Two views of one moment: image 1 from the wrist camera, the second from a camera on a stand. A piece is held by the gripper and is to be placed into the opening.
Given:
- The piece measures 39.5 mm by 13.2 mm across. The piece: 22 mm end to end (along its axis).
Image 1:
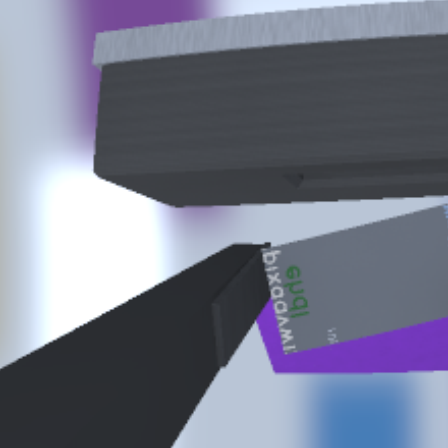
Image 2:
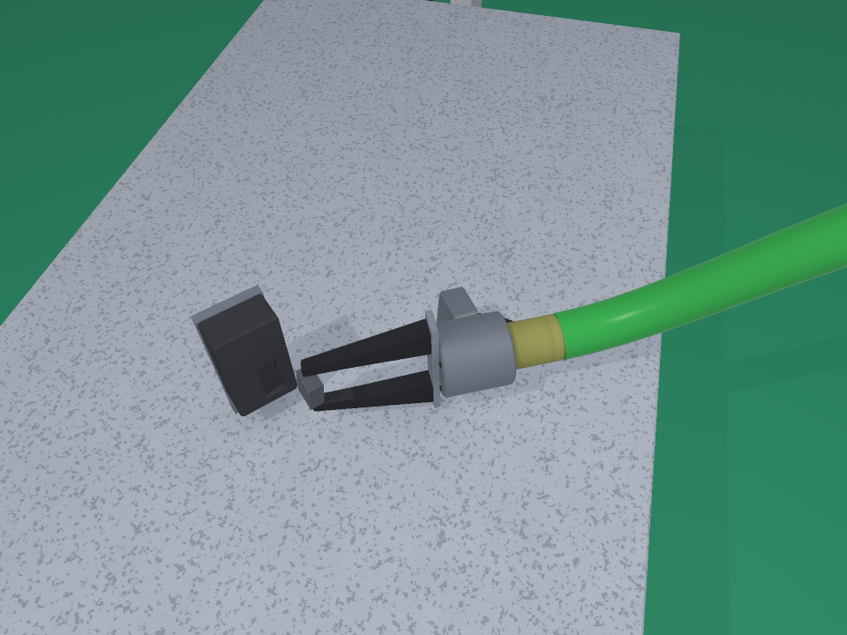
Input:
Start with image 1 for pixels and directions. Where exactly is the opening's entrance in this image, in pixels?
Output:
[378, 177]
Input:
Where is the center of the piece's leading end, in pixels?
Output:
[356, 230]
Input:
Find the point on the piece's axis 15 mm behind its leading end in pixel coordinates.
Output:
[373, 298]
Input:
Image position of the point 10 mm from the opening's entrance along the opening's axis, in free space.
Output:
[380, 216]
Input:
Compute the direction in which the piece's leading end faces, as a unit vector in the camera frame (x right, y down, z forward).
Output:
[-0.23, -0.94, 0.23]
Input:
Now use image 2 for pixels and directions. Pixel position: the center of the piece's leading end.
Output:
[303, 376]
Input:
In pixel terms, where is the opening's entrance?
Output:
[271, 378]
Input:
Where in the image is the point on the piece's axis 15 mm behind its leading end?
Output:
[312, 390]
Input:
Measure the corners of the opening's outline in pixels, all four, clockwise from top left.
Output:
[258, 369], [275, 360], [284, 387], [267, 396]
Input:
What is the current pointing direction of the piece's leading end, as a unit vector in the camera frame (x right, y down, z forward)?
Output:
[-0.55, -0.76, 0.34]
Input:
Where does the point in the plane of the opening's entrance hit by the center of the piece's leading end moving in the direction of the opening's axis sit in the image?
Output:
[295, 363]
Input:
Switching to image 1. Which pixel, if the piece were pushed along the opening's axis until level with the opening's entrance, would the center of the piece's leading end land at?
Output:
[354, 158]
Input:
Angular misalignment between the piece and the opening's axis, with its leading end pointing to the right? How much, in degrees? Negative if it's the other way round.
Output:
-12
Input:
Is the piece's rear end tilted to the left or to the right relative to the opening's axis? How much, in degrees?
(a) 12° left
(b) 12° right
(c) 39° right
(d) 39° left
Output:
b
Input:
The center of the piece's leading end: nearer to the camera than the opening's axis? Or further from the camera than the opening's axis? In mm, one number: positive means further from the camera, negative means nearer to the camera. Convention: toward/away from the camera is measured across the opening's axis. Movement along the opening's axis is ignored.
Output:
-22.6
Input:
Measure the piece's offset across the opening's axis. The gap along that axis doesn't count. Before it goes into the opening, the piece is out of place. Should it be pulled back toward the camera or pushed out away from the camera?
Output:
Pushed out
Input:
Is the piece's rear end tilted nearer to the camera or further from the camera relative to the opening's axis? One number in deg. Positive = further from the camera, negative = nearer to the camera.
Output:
-1
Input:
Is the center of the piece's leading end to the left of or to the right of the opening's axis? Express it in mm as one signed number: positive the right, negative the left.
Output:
-5.5
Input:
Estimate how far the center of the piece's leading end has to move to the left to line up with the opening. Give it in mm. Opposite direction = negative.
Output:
-5.5
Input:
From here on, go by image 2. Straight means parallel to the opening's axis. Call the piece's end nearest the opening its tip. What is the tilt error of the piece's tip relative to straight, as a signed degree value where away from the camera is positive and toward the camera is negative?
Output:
-11°
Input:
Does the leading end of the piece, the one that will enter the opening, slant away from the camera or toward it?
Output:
toward
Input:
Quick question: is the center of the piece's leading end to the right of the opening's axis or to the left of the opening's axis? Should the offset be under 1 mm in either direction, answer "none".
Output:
right
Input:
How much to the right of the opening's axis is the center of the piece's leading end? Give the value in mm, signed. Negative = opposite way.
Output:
23.3
